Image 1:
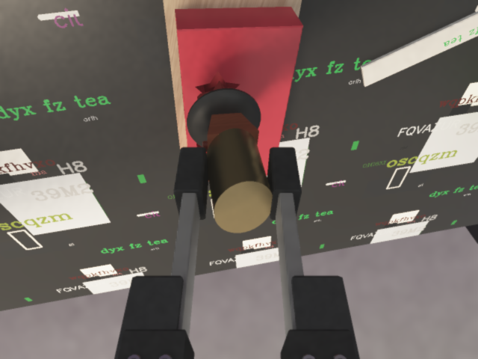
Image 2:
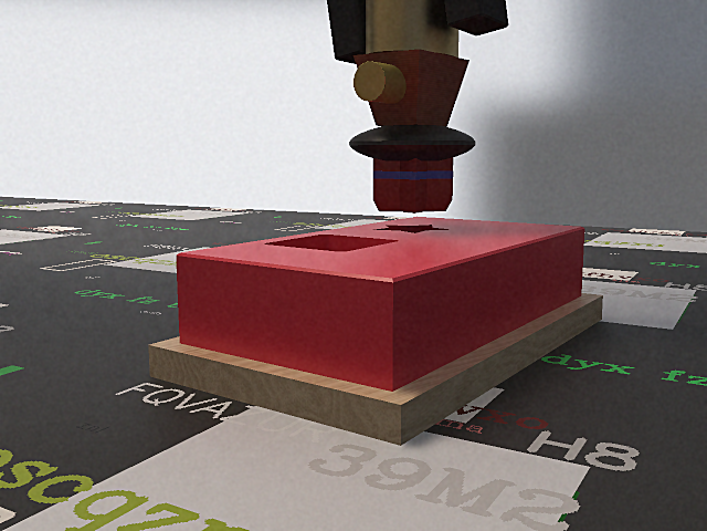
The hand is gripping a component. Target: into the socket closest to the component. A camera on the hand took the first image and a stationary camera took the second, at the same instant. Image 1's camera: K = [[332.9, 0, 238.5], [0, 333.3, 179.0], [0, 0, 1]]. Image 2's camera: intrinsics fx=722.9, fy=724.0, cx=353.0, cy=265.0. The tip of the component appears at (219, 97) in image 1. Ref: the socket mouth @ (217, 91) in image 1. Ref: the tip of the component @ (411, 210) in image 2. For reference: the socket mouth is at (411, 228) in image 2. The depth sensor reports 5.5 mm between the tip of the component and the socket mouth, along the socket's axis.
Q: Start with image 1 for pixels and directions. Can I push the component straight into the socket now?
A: Yes. It's lined up and straight, so guide it straight in.
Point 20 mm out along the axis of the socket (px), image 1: (222, 114)
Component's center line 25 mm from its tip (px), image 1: (225, 128)
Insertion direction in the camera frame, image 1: [-0.17, -0.76, 0.63]
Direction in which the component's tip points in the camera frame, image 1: [-0.17, -0.76, 0.63]
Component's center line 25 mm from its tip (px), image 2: (412, 127)
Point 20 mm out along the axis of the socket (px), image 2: (411, 162)
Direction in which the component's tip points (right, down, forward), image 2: [0.00, 0.99, 0.16]
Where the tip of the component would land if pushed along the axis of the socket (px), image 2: (411, 228)
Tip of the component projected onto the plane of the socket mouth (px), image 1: (217, 91)
